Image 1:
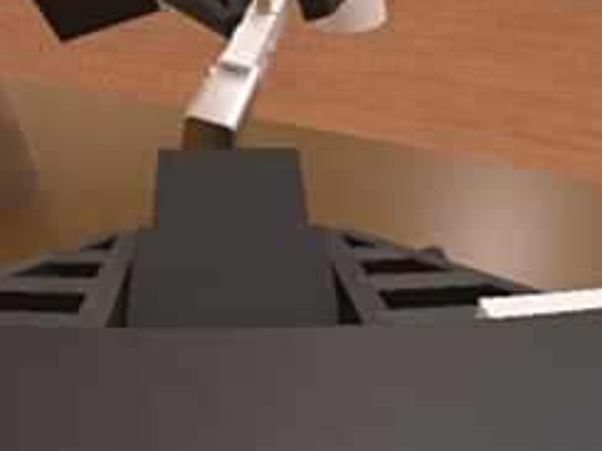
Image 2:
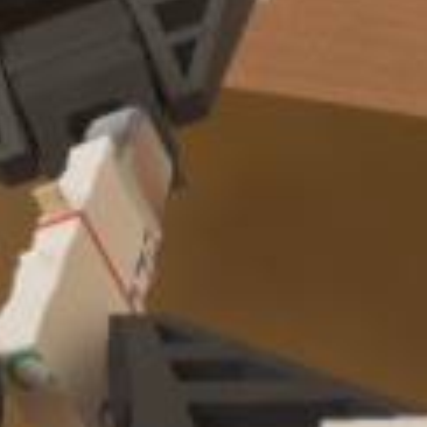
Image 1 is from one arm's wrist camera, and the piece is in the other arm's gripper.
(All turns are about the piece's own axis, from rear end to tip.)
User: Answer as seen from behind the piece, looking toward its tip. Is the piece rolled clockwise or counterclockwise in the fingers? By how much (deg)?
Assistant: counterclockwise, 28.3°

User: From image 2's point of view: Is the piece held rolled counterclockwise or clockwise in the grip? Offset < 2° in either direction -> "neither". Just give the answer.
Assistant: counterclockwise

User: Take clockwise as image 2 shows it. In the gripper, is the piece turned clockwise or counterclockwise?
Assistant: counterclockwise

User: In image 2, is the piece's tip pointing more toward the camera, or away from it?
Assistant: away

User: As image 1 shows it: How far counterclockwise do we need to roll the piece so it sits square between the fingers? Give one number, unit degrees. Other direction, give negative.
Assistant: 28.3
